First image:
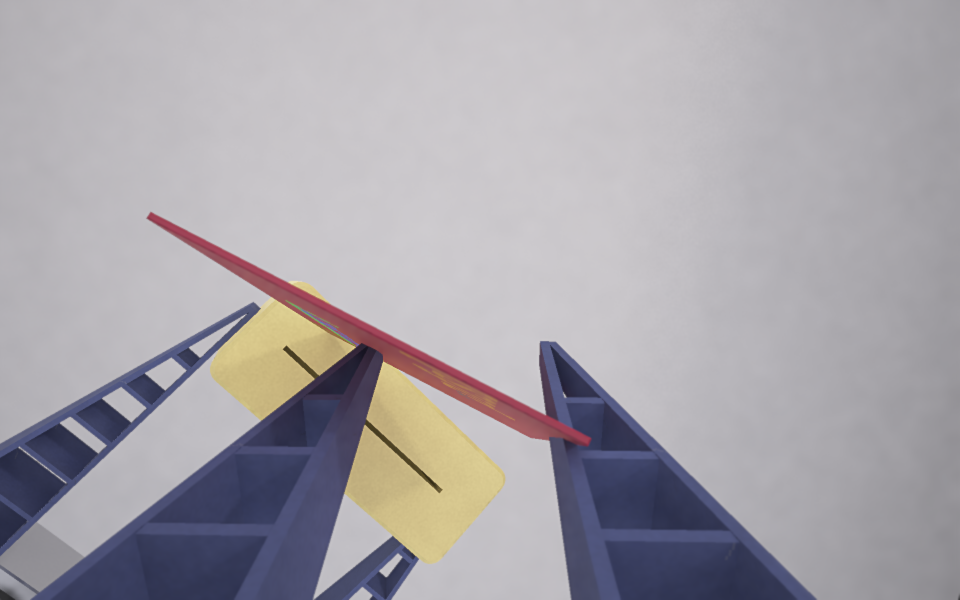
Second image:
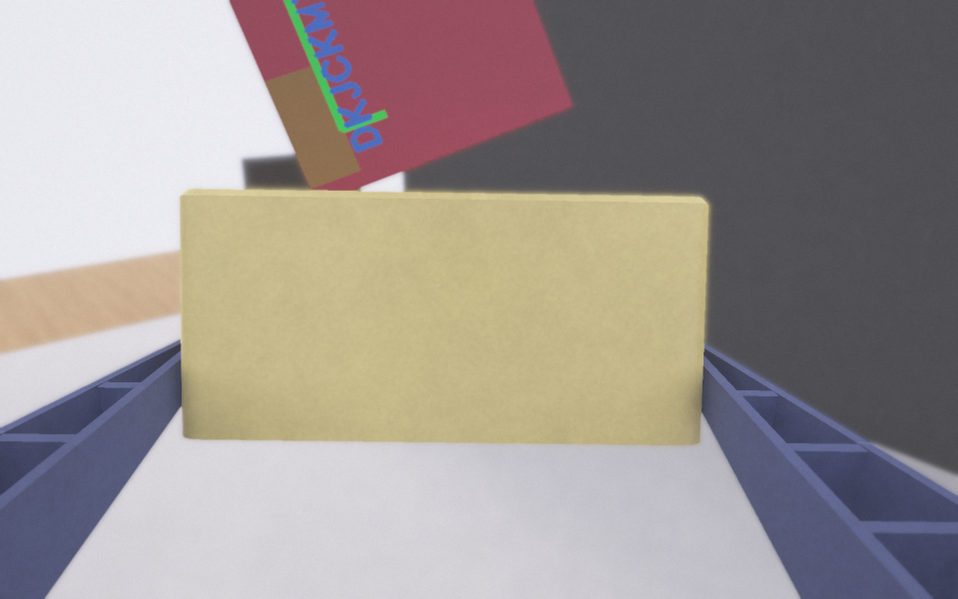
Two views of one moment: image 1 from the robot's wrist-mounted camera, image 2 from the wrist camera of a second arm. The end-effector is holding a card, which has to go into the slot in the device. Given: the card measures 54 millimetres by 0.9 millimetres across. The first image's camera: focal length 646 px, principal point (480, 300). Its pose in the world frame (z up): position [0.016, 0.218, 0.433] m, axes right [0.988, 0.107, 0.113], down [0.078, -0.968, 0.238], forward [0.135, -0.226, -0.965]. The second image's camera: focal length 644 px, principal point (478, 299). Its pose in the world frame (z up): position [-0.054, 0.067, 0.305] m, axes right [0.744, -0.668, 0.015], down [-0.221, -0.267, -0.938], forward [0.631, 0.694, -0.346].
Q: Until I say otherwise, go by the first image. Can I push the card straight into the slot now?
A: No. Tilt the card's tail end 19 degrees to the right and 14 degrees toward the bottom of the picture, pivoting on its leading end. Twist it 16 degrees clockwise, as seen from its tail end. Shift the card 13.2 mm to the left and 10.8 mm toward the bottom of the picture. Then push it straight in.
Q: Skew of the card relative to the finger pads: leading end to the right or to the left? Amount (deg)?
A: 0 degrees
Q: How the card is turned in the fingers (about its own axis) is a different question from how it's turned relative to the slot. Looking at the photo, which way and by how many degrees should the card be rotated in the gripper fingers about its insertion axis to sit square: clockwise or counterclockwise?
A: counterclockwise, 26°
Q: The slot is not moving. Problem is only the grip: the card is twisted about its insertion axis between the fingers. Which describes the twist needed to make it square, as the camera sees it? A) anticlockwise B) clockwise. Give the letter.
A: A
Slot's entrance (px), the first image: (366, 422)
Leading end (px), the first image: (428, 383)
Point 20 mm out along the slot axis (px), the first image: (380, 442)
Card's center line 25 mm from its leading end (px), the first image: (418, 373)
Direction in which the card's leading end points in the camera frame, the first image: [0.01, 0.20, 0.98]
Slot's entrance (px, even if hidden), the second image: (437, 201)
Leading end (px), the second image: (451, 153)
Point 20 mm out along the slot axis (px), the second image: (438, 78)
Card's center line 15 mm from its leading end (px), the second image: (420, 77)
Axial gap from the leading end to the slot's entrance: 10.7 mm
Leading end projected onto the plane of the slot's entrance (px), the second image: (450, 210)
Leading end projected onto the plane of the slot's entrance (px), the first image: (418, 376)
